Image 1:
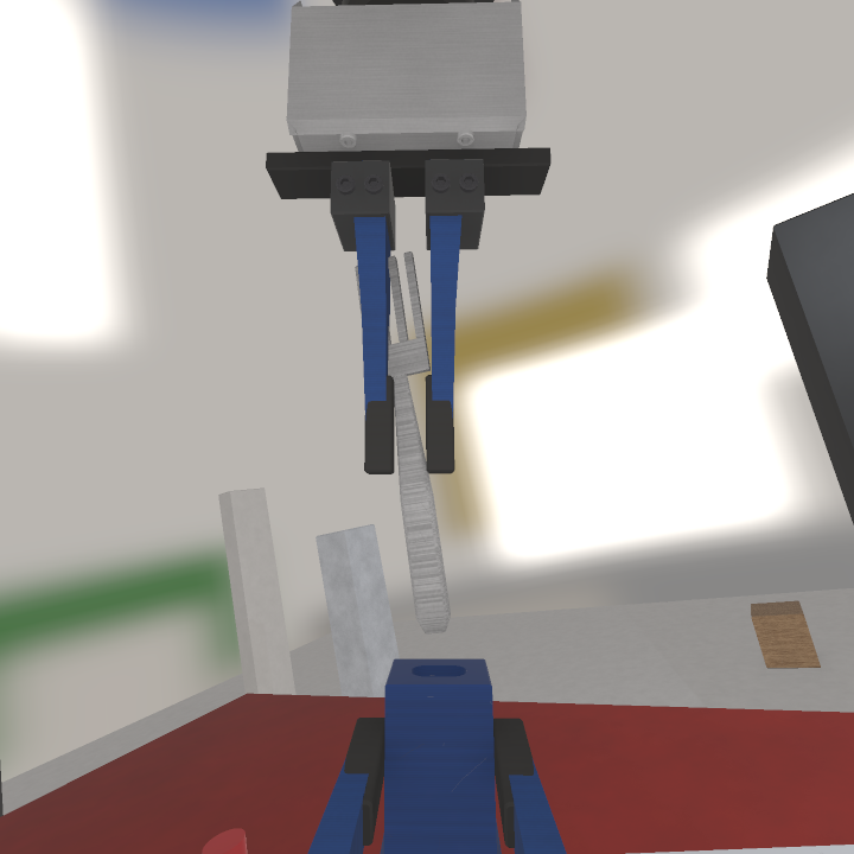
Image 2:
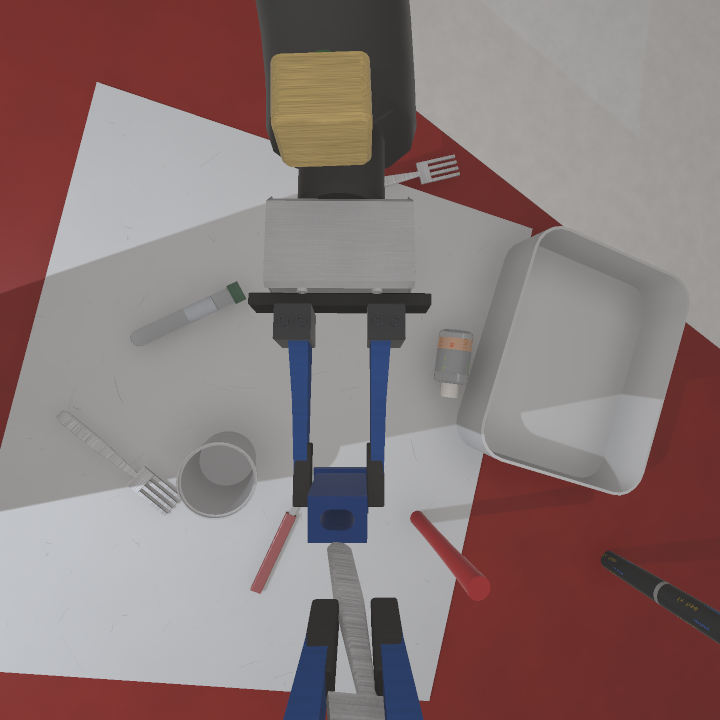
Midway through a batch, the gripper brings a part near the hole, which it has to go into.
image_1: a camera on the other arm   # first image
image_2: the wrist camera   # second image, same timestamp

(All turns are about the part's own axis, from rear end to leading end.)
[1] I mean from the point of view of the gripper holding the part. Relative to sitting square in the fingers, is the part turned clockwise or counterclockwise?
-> Clockwise
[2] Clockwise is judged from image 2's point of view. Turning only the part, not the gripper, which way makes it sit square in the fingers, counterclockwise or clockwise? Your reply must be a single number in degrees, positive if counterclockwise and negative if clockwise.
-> +14
